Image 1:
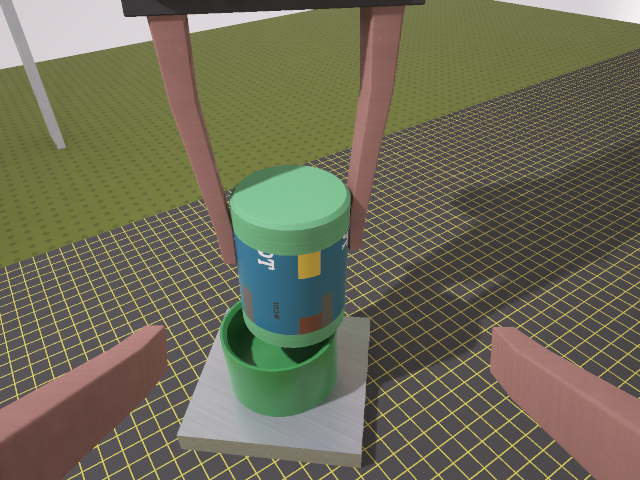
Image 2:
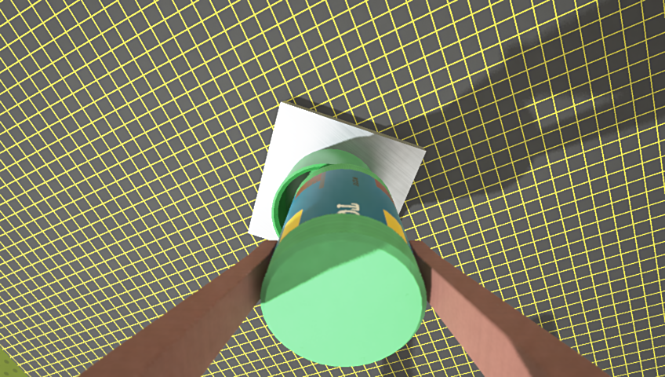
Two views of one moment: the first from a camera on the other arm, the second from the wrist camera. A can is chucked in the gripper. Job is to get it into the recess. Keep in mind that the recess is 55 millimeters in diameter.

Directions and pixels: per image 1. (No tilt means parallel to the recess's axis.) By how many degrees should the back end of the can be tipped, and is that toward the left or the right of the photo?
3°, toward the left.
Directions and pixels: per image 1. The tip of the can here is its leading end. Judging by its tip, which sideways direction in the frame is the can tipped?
Left
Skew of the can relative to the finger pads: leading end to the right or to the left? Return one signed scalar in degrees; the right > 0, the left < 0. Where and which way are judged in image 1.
0
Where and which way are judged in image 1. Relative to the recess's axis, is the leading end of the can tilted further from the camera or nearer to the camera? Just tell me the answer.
further
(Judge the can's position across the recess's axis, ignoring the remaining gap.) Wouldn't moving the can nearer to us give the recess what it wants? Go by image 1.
Yes
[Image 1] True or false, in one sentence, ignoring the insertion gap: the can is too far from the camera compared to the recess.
True, it is too far from the camera.
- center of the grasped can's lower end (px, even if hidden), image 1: (294, 311)
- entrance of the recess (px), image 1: (278, 325)
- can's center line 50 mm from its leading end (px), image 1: (291, 236)
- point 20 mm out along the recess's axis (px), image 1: (274, 297)
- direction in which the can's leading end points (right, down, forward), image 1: [0.00, 0.79, 0.61]
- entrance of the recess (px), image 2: (325, 217)
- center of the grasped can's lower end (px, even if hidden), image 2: (342, 210)
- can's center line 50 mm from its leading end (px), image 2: (342, 264)
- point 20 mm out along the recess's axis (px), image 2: (322, 234)
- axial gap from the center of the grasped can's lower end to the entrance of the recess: 2.6 mm
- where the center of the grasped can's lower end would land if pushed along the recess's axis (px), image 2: (342, 208)
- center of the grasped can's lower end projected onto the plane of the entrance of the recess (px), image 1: (294, 315)
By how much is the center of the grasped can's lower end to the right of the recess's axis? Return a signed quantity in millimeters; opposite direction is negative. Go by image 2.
8.5
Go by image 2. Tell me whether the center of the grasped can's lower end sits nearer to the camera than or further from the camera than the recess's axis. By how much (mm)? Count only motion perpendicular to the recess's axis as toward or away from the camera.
nearer, 7.0 mm
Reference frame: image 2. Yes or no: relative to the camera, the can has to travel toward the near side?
No
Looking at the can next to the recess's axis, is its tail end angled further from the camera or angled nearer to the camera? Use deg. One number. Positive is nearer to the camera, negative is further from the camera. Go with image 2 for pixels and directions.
-1
